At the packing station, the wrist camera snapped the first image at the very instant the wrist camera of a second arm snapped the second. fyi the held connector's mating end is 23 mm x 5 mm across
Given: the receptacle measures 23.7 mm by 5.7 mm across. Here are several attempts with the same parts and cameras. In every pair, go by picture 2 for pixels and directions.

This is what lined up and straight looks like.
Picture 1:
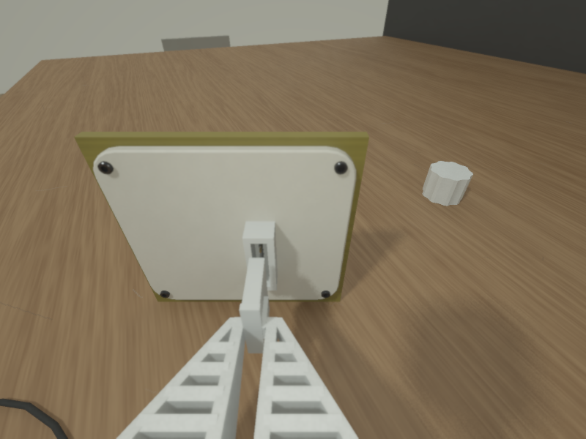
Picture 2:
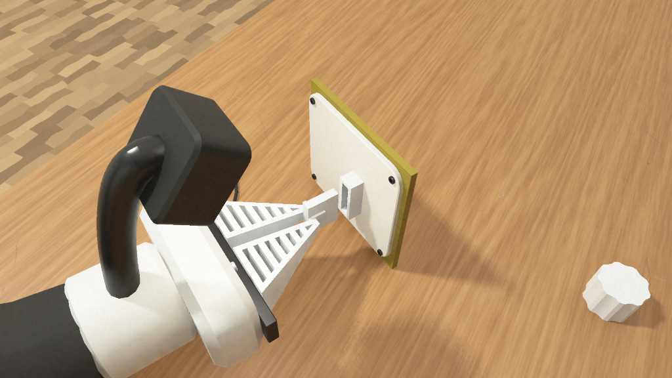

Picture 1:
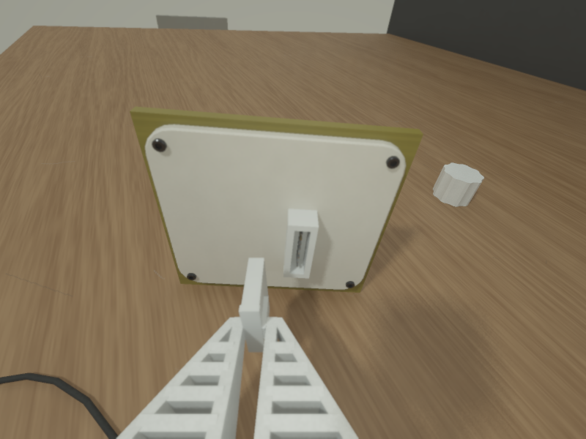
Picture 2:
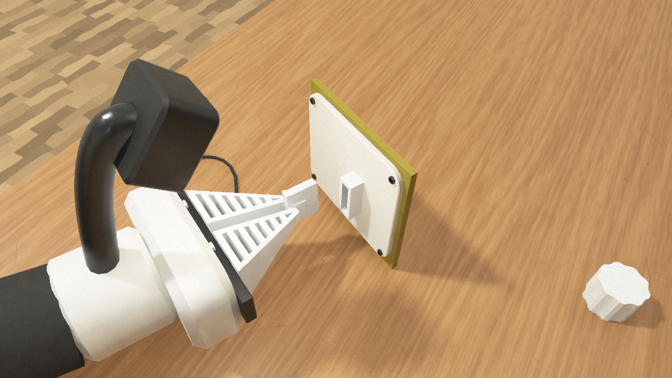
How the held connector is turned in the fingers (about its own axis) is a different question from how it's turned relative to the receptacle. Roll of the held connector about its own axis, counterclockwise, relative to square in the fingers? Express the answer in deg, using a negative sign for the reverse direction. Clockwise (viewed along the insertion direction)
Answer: 0
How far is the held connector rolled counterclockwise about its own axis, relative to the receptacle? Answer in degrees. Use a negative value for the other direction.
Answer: 5
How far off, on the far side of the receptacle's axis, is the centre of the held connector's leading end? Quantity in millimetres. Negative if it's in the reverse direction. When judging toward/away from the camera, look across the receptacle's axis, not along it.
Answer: 10.0
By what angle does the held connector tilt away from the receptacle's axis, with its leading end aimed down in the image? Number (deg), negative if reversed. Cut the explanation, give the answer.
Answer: 0
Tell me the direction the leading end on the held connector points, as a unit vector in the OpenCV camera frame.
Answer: [0.83, -0.42, 0.38]

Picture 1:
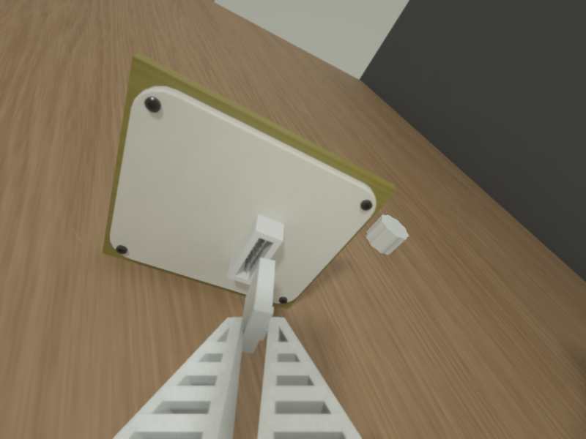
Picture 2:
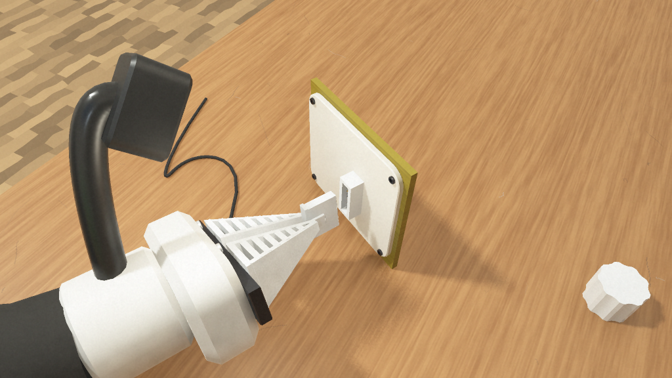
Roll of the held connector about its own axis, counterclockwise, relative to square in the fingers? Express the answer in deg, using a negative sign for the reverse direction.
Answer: -18
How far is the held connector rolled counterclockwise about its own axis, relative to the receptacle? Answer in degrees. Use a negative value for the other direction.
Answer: 10
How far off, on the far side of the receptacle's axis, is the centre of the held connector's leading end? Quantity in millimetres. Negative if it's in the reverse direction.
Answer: -2.4
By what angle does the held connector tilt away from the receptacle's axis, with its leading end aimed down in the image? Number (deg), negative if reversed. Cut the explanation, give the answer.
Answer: 0
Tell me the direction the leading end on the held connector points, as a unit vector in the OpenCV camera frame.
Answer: [0.83, -0.42, 0.38]
